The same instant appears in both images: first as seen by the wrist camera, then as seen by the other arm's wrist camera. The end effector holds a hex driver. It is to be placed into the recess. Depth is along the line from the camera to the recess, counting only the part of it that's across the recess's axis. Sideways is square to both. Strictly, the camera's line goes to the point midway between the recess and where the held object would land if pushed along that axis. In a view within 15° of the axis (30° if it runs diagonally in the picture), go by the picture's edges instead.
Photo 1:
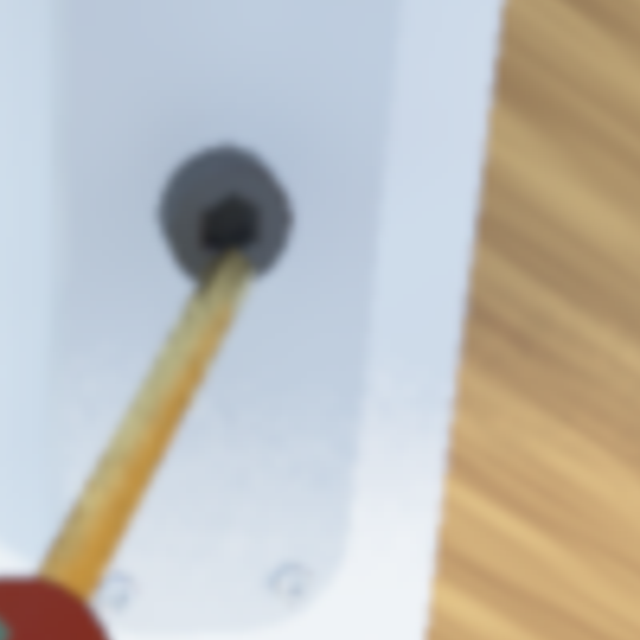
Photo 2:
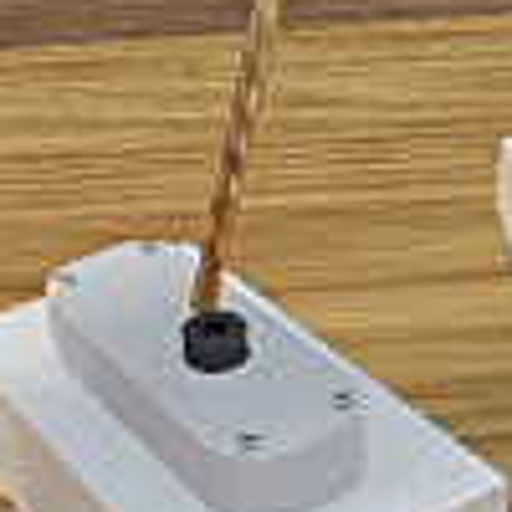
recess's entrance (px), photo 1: [230, 229]
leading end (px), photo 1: [231, 272]
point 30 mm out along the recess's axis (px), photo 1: [299, 353]
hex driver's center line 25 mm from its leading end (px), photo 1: [165, 395]
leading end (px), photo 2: [202, 310]
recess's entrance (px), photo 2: [213, 326]
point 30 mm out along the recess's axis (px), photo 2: [197, 165]
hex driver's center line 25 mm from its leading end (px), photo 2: [233, 166]
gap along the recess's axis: 1.6 mm
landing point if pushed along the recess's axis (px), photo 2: [203, 318]
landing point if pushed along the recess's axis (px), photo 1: [228, 266]

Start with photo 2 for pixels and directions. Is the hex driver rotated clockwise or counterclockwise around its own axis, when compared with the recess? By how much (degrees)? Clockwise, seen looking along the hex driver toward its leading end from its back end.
Can't tell exactly from this view: probably between 15° clockwise and 16° counterclockwise. I'd look again from closer, or from another side.

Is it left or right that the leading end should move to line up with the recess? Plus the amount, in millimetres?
1.6 mm right

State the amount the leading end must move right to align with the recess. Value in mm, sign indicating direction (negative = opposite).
1.6

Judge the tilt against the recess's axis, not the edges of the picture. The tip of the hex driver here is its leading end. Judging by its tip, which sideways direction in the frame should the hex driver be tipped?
Right

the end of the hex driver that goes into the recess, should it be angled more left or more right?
right

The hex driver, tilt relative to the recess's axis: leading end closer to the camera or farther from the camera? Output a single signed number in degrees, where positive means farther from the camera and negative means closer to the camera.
-15

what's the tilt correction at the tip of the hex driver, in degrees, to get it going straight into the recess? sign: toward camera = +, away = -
-15°

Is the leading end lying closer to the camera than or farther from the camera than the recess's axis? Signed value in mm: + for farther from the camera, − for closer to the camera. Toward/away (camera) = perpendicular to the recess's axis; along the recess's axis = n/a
2.9

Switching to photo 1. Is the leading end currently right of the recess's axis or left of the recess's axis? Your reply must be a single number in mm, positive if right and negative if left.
-1.7

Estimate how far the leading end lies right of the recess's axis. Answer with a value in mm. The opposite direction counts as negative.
-1.7
